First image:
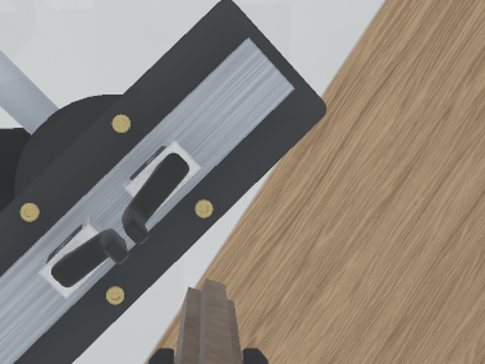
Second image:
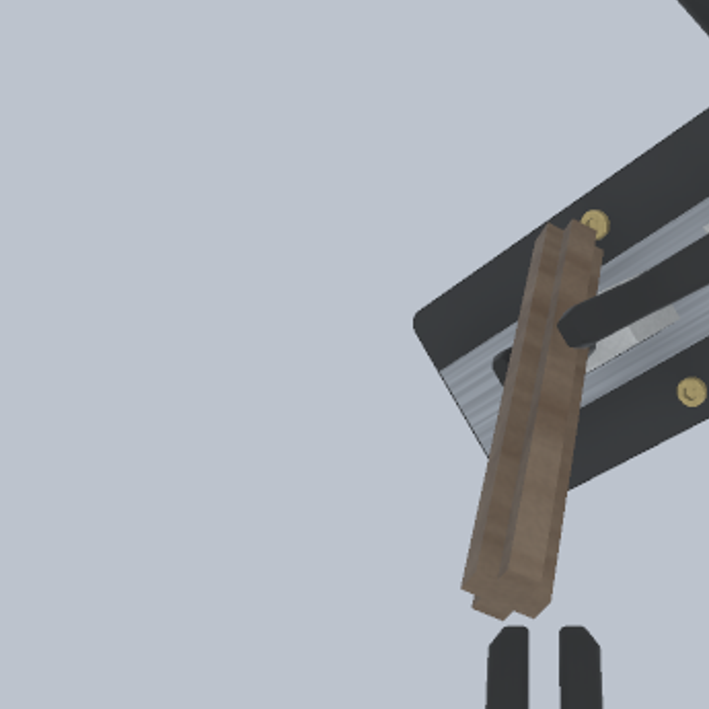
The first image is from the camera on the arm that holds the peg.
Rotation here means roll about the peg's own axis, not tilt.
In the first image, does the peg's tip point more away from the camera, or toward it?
away

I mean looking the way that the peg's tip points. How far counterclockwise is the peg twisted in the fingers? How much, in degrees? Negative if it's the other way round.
-18

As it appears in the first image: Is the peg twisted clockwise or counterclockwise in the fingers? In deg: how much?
clockwise, 18 degrees
